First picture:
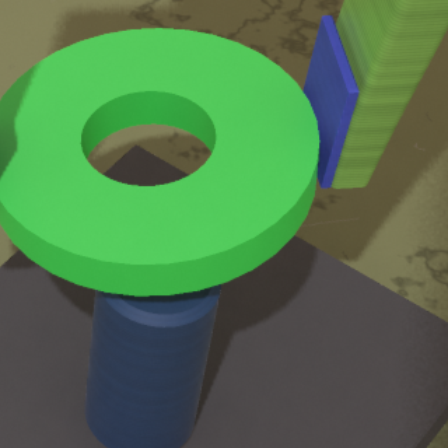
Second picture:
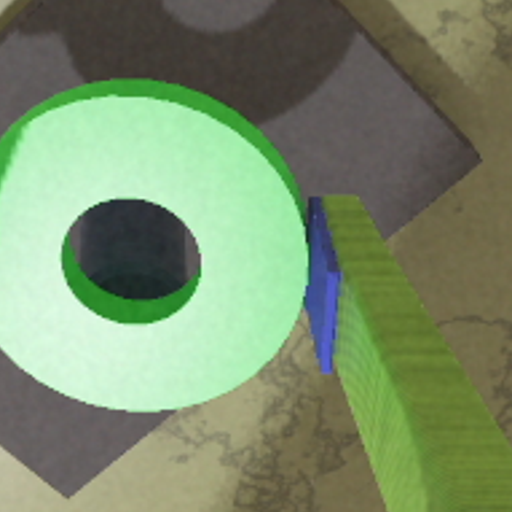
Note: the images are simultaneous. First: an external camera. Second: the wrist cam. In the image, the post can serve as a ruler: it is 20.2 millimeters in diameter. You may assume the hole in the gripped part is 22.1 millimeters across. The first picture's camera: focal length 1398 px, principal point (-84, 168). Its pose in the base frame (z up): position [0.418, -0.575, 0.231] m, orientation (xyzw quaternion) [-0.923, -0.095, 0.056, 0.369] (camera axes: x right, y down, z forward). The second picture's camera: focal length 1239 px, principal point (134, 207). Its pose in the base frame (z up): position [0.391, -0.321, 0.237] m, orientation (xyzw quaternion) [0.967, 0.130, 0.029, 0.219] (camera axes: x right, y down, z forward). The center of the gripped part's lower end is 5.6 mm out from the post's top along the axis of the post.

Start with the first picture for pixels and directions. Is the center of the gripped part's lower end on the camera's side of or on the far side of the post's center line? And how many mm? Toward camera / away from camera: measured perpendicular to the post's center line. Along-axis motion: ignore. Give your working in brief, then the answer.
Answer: The first picture: leading end at (149, 170), post at (159, 272)
The second picture: leading end at (136, 240), post at (132, 317)
Let g be the gap along the axis, d the offset away from the first picture's camera, and s the offset to the right in the first picture
s ≈ -3.9 mm
In the first picture it looks 16.8 mm out along the axis: 0.64 g + 0.77 d + 0.01 s = 16.8
In the second picture it looks -12.4 mm out along the axis: 0.51 g - 0.83 d + 0.22 s = -12.4
Solving: g = 5.5 mm, d = 17.3 mm
Answer: Far side, 17.3 mm
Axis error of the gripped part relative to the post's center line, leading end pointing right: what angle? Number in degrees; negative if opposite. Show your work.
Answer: Leading end at (149, 170)
10 mm back along its center line: (147, 128)
If it were straight, that would be at (154, 128)
The difference has a component of 7.3 px left
At about 6.18 px/mm, that's 7.3 / 6.18 = 1.2 mm
Its back end leans asin(1.2 / 10) = 7° that way, so its leading end points right
Answer: 7
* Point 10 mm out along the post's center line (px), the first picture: (165, 232)
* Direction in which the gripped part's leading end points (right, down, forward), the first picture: [0.15, 0.69, 0.71]
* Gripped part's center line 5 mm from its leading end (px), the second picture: (133, 254)
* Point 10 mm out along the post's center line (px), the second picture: (132, 348)
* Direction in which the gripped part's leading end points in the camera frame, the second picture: [0.12, -0.42, 0.90]
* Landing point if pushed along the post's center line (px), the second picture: (136, 224)
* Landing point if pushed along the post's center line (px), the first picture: (146, 192)
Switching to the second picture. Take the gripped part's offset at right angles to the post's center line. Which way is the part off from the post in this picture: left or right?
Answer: right
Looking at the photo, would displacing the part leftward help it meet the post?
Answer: Yes
